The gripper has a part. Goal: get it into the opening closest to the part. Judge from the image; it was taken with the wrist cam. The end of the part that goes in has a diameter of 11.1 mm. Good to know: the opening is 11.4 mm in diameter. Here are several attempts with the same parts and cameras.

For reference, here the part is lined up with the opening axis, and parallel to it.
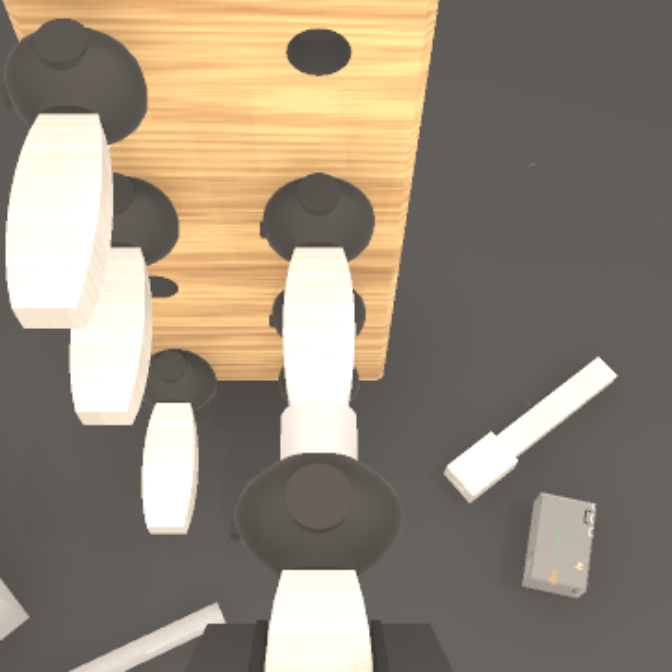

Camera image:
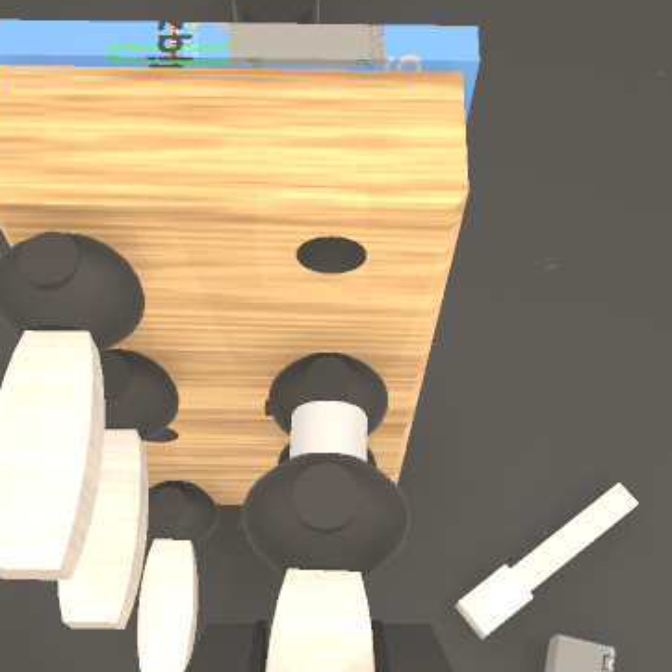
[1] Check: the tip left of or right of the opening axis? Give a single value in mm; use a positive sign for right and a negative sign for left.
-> 0.1
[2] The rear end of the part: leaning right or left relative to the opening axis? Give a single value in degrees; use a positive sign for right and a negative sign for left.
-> -1
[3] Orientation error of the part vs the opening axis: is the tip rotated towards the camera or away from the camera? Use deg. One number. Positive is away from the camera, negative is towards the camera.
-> 0
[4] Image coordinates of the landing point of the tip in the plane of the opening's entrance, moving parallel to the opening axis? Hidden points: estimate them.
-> (331,248)
